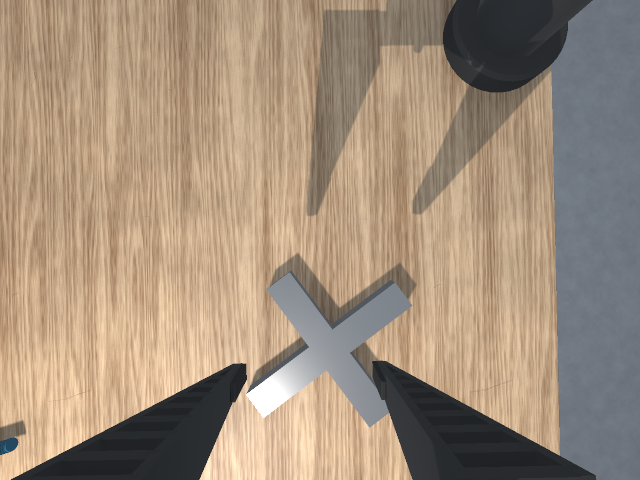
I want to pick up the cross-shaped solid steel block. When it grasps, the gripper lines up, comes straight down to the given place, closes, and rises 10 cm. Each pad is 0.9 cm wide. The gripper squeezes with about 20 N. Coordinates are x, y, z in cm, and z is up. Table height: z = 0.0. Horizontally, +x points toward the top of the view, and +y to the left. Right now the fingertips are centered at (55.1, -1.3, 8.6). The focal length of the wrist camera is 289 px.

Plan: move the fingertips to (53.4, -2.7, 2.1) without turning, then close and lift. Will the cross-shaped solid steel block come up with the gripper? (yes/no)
no

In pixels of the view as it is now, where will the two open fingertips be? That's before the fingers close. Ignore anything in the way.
(286, 355) and (374, 353)

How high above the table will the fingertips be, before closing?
2.1 cm

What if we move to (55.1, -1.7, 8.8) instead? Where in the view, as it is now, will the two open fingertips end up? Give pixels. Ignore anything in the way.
(253, 373) and (380, 370)

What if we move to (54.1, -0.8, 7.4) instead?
(243, 378) and (358, 376)

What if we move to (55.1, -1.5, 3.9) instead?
(265, 340) and (361, 339)

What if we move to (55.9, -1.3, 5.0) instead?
(260, 334) and (361, 332)
